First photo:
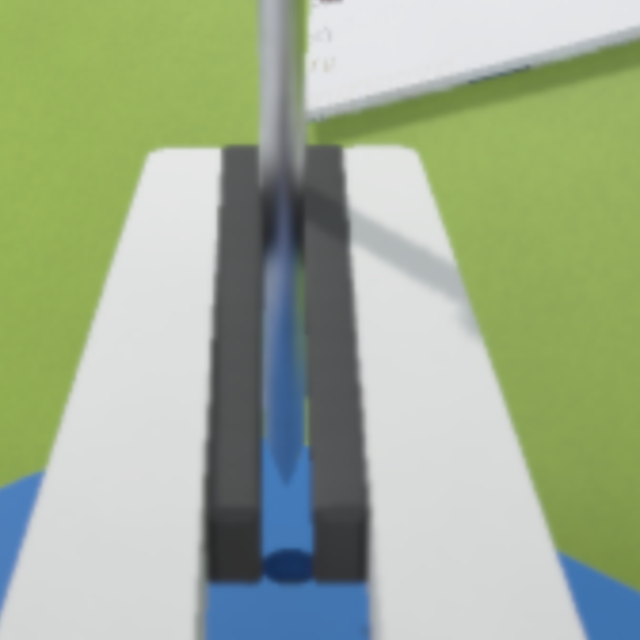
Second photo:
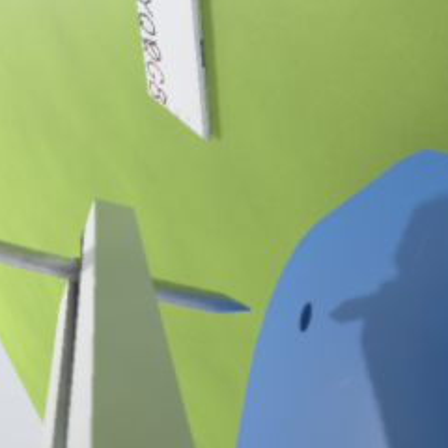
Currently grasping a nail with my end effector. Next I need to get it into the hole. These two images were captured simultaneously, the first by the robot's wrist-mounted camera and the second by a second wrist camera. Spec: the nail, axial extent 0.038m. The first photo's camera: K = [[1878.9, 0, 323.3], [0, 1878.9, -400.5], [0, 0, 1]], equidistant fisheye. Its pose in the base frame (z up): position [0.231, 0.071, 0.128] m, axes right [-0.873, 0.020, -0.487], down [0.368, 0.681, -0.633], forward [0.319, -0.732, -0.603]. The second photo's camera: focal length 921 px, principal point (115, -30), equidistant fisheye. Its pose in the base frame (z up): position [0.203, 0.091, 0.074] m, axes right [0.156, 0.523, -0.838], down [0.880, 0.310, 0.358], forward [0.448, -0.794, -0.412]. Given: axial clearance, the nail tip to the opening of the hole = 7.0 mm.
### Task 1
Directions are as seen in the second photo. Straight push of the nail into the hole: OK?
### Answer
Yes. It's lined up and straight, so push it straight in.
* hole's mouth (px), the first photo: (290, 566)
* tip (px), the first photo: (286, 484)
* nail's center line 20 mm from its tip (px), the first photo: (283, 200)
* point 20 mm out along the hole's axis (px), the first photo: (287, 298)
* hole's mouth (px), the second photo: (305, 317)
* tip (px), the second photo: (250, 309)
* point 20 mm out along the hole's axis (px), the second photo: (143, 281)
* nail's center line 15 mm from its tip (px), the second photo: (126, 282)
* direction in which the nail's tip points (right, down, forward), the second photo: [0.96, 0.27, 0.08]
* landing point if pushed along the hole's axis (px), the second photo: (306, 321)
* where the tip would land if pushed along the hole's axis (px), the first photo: (287, 572)
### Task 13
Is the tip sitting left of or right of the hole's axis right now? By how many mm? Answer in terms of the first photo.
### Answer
0.2 mm left
